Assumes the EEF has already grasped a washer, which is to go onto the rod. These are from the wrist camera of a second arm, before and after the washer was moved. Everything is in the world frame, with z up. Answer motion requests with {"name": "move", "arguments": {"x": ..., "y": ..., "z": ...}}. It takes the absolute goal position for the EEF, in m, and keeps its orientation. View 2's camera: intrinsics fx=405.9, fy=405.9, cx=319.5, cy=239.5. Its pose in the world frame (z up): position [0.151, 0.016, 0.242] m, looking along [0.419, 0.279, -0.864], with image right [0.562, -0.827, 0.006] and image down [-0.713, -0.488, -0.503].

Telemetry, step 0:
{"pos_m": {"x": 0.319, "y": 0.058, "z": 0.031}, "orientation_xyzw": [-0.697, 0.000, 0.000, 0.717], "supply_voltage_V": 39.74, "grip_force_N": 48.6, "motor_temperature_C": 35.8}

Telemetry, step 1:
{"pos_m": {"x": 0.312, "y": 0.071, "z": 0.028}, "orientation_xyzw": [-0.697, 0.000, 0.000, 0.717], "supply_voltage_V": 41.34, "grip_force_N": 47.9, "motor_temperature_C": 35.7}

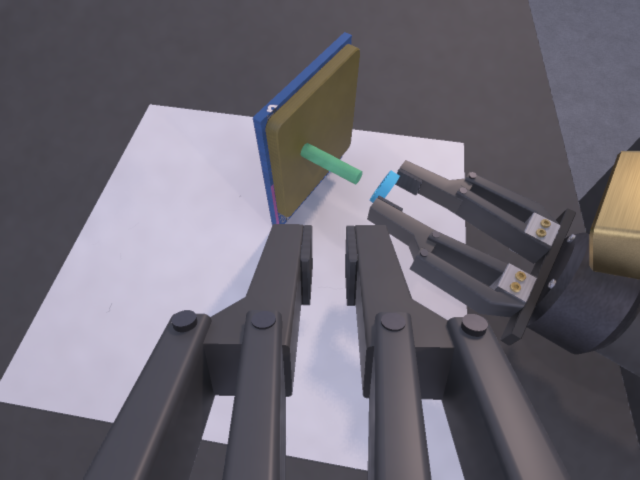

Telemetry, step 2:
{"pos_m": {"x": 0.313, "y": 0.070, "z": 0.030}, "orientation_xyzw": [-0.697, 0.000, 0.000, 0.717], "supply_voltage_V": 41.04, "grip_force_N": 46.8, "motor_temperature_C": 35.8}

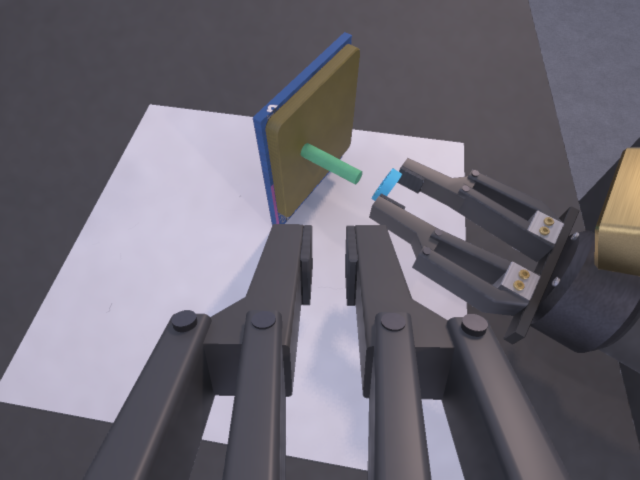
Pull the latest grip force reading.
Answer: 46.8 N
